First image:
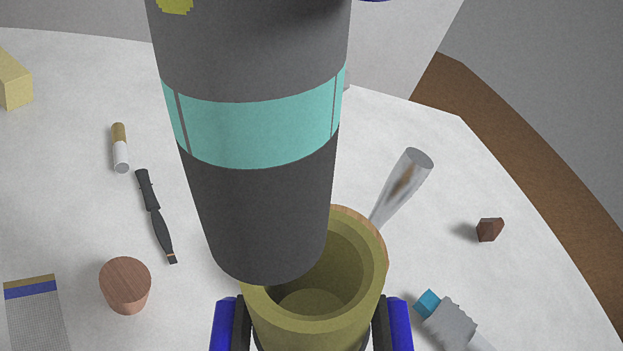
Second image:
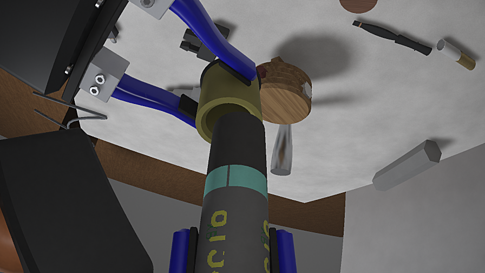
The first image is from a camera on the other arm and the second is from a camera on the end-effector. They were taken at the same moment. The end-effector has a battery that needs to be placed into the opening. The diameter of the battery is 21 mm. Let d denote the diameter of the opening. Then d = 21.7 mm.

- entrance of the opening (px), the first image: (311, 263)
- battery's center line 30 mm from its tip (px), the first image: (253, 85)
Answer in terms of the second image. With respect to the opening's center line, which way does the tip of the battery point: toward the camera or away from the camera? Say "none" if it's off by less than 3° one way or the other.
none
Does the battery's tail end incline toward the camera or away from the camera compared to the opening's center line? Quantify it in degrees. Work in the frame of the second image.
away, 1°
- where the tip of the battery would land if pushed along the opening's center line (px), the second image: (239, 113)
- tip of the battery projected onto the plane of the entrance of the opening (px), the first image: (272, 267)
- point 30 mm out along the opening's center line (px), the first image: (312, 150)
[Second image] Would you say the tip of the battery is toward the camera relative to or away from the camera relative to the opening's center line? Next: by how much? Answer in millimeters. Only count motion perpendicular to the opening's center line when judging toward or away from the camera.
toward, 7 mm
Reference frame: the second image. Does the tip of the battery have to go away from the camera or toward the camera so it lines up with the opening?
away
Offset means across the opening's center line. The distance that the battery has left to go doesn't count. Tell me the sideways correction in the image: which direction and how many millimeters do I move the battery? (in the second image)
Left, 4 mm
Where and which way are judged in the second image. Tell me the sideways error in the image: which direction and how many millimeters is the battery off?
Right, 4 mm
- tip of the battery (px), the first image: (267, 234)
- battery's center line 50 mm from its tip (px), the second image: (233, 248)
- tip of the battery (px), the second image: (239, 131)
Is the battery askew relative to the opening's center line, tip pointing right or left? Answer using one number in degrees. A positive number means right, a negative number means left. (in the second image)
+2
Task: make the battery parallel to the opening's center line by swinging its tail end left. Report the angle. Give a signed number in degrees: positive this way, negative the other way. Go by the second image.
-2
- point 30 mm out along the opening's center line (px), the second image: (227, 177)
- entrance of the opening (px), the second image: (229, 124)
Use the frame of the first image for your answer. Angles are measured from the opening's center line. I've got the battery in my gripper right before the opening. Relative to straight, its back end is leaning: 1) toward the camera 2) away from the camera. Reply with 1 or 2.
1
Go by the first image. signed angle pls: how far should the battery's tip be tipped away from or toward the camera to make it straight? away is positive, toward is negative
-2°
